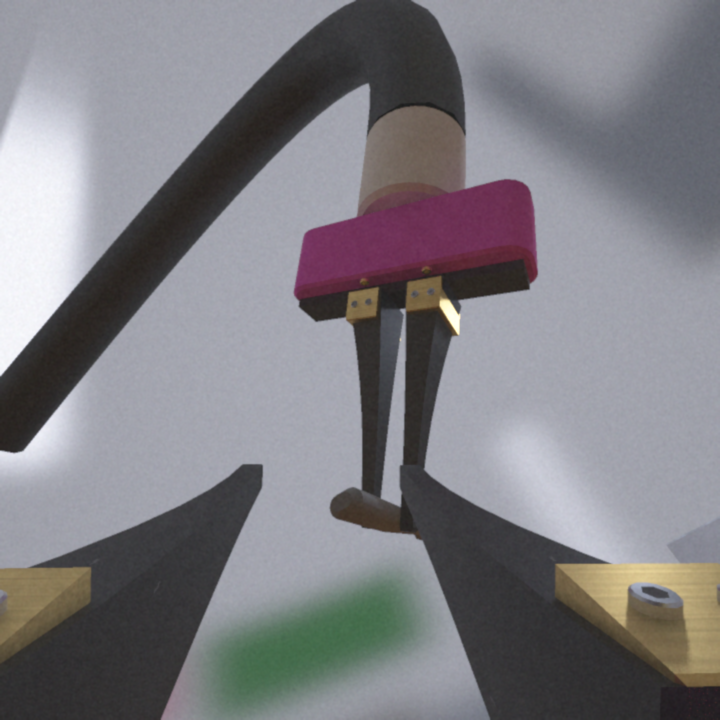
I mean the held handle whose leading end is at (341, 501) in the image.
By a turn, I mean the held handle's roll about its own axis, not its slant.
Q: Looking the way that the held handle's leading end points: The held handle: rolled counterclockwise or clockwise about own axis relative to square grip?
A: Clockwise

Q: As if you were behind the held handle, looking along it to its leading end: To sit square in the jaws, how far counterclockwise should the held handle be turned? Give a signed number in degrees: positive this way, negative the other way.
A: 30

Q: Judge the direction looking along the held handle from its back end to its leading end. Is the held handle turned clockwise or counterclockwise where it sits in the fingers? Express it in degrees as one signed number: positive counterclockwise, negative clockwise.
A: -30

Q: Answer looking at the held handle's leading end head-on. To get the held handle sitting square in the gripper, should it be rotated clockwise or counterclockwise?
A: Clockwise
